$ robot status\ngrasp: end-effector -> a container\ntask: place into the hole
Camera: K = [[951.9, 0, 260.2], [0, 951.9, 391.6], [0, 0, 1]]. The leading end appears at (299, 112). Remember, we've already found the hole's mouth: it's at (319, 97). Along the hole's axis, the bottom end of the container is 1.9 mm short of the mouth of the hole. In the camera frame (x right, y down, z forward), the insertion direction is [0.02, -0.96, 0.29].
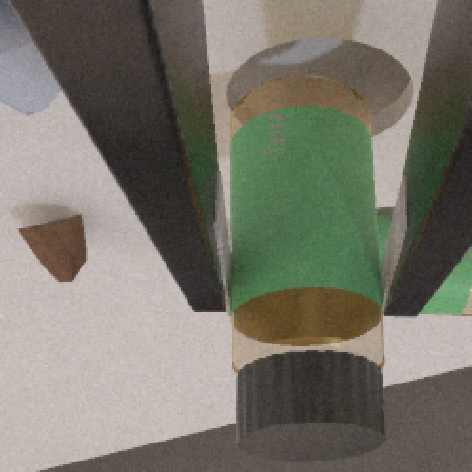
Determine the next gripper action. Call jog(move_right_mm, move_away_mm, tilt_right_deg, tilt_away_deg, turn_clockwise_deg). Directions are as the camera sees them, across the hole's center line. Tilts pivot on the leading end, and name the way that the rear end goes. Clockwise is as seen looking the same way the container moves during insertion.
jog(3.8, -1.8, -2, 1, 0)
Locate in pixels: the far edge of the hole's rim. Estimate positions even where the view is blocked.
(318, 147)
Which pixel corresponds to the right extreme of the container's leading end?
(358, 109)
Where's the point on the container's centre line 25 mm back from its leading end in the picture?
(303, 230)
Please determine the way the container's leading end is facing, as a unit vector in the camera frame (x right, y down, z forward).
[-0.02, -0.95, 0.31]
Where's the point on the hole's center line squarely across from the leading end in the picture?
(319, 106)
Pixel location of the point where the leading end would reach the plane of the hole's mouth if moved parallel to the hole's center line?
(299, 103)
